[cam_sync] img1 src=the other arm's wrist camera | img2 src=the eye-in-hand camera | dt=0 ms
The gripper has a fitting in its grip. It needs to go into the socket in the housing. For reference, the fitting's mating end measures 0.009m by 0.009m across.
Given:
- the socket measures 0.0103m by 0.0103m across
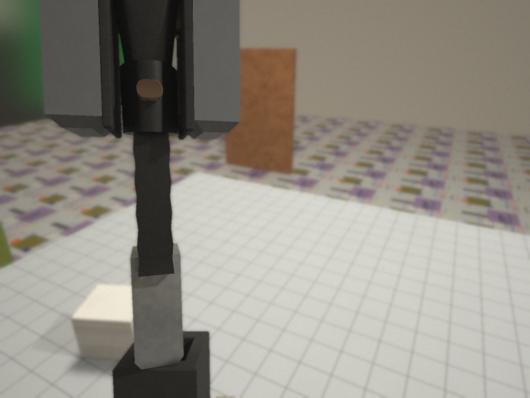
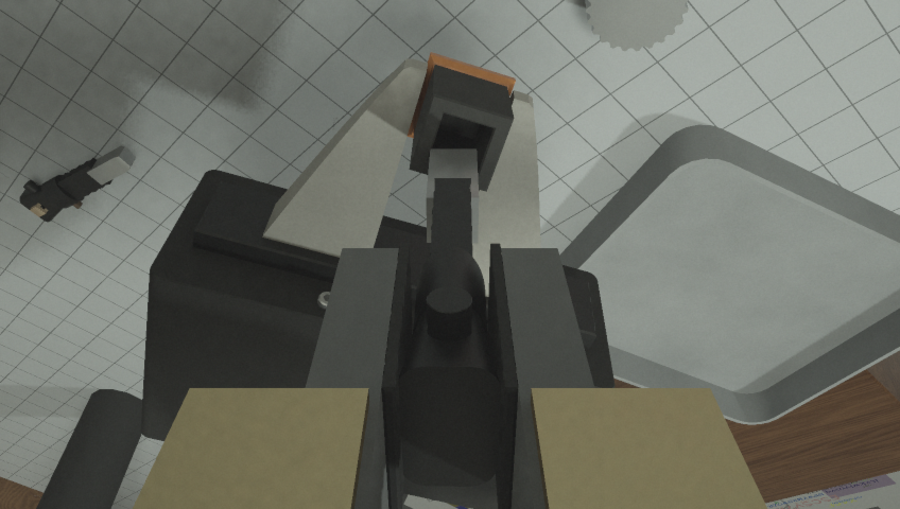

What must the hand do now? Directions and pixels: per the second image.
Turn the fitting 17.3 deg clockwise, as seen from its tail end. Shift the fitting 1 mm to the right and 4 mm toward the viewer. Then push it straight in.
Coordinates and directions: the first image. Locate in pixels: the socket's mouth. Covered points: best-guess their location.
(165, 347)
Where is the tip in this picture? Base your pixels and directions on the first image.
(159, 356)
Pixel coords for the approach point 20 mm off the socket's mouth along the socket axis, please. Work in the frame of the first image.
(163, 257)
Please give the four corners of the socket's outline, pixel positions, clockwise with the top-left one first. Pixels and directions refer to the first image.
(149, 336), (194, 336), (184, 360), (133, 360)
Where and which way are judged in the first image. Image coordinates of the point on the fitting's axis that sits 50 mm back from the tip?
(150, 108)
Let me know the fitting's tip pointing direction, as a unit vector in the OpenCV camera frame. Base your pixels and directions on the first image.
[0.00, 0.99, 0.12]
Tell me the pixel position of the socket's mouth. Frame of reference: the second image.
(460, 145)
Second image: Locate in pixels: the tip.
(453, 165)
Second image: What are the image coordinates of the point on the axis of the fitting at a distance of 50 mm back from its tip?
(450, 315)
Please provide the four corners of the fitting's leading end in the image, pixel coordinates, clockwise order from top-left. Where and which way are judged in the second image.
(435, 149), (471, 149), (470, 181), (436, 181)
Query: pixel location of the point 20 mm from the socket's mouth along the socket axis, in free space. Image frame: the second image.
(461, 188)
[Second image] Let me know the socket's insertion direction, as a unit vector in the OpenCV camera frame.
[0.00, -0.50, 0.86]
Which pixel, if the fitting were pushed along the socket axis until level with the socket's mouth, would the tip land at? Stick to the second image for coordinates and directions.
(453, 165)
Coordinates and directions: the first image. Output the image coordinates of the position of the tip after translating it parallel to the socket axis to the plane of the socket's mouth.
(159, 358)
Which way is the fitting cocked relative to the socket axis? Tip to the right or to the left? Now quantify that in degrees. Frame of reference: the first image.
Right, 0.5 deg
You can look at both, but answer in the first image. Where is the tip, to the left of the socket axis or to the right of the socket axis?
Left
